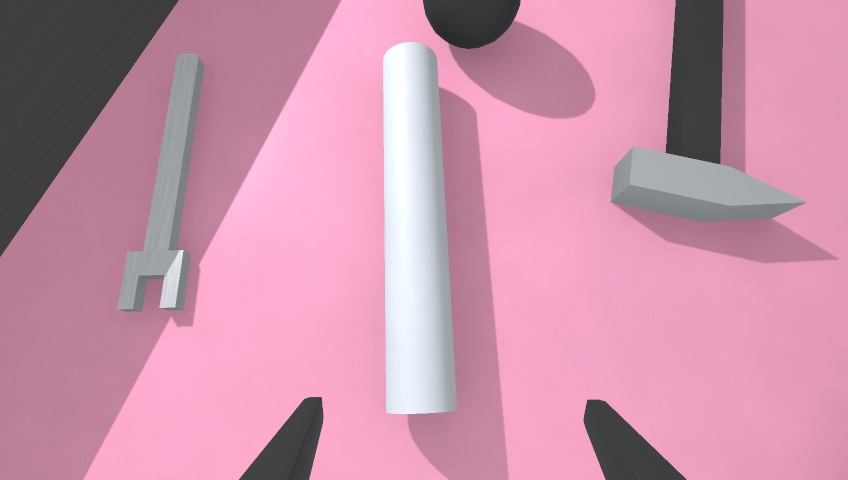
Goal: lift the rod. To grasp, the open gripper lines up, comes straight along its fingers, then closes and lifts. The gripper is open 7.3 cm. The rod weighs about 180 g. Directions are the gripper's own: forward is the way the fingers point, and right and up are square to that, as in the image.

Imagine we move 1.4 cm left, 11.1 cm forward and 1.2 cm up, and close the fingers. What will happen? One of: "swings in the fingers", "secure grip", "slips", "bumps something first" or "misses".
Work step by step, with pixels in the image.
Open fingertips: [341, 227] and [484, 229]
Their height above the table: 3.8 cm
Way in: clear.
Between the pads: nothing. They close 0.1 cm short of it.
Answer: misses
